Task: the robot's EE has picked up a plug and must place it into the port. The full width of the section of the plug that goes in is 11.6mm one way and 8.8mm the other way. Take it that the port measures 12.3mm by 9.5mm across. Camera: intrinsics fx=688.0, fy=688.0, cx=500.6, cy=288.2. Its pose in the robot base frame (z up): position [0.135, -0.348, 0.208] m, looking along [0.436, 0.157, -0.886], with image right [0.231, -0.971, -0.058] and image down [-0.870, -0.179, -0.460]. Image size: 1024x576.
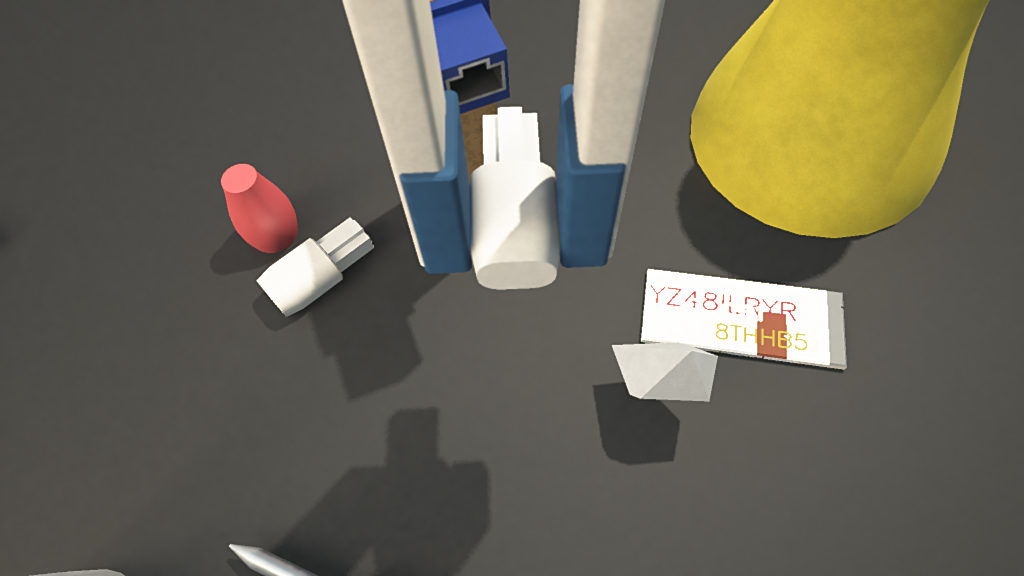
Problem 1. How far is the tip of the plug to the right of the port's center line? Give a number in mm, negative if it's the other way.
2.7
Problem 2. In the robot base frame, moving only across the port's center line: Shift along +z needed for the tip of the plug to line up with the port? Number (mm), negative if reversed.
1.9
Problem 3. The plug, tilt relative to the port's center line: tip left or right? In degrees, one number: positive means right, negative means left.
19
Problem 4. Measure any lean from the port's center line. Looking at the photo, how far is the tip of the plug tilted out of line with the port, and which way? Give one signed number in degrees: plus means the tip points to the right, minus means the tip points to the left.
19°
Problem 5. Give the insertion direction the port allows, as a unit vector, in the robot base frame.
[0.82, 0.57, 0.00]
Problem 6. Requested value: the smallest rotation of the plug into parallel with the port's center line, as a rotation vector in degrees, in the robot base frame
[0, 0, 20]
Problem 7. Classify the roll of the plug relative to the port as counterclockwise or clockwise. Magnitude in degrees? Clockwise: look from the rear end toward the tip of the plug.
clockwise, 1 deg
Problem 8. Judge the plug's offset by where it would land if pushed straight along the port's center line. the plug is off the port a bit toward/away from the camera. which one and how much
away, 2.7 mm
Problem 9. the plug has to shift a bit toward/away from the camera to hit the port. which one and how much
toward, 2.7 mm
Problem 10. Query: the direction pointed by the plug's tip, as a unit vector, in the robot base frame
[0.97, 0.26, 0.00]
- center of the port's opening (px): (476, 84)
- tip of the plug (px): (510, 123)
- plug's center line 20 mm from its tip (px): (513, 198)
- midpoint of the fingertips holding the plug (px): (514, 230)
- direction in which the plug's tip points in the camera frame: [-0.03, -0.89, 0.46]
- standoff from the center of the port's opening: 12.1 mm
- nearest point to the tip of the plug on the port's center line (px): (495, 122)
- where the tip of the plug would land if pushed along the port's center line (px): (490, 86)
